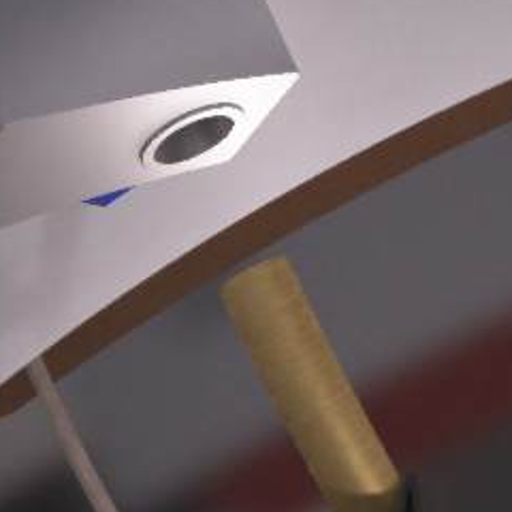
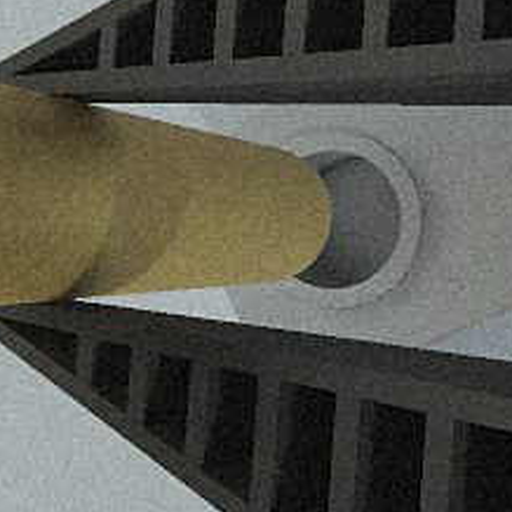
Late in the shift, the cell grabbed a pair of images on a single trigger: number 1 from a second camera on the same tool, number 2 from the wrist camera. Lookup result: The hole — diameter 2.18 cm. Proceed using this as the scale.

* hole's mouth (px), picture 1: (194, 140)
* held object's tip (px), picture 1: (252, 274)
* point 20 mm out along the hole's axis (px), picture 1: (224, 210)
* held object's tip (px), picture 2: (264, 214)
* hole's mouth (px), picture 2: (331, 219)
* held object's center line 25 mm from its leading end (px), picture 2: (200, 210)
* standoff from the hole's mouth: 37.2 mm
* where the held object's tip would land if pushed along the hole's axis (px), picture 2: (333, 219)
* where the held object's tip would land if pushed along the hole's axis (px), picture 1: (193, 140)
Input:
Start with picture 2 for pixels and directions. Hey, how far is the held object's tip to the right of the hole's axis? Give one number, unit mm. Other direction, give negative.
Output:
+0.4
